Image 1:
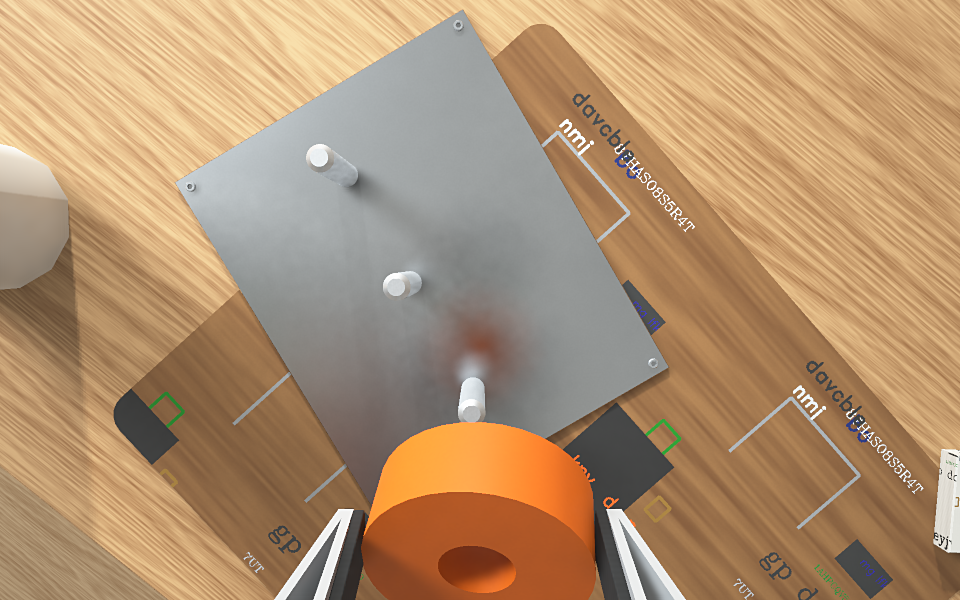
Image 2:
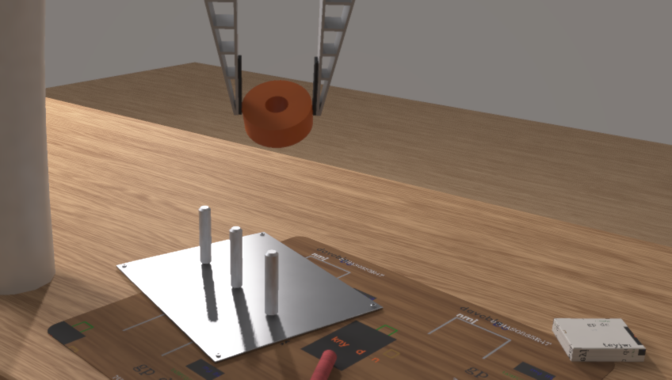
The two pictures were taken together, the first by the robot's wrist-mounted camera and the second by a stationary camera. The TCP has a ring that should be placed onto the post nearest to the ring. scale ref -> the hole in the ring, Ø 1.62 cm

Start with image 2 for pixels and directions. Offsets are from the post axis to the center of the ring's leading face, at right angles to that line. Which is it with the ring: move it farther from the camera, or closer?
Move it closer to the camera, 3.0 mm.

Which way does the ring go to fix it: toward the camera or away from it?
Toward the camera, 3.0 mm.

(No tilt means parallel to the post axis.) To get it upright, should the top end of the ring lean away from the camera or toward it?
away

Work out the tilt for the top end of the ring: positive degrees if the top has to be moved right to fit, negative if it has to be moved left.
+5°

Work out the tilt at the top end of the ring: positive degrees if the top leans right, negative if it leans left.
-5°

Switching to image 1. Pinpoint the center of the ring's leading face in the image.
(485, 498)

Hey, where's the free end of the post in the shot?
(471, 414)

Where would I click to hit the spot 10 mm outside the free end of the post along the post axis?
(471, 420)

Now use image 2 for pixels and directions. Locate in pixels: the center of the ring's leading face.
(278, 122)

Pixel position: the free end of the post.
(271, 251)

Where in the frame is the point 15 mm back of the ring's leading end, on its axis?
(277, 107)

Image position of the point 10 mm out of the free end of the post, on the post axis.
(271, 239)

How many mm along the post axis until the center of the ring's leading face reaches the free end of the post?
98.3 mm

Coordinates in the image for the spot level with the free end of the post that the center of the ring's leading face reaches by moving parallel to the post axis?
(277, 250)

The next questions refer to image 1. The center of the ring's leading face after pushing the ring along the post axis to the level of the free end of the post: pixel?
(483, 406)

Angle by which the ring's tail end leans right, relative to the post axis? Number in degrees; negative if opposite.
-6

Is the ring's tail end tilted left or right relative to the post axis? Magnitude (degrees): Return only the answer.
left, 6°
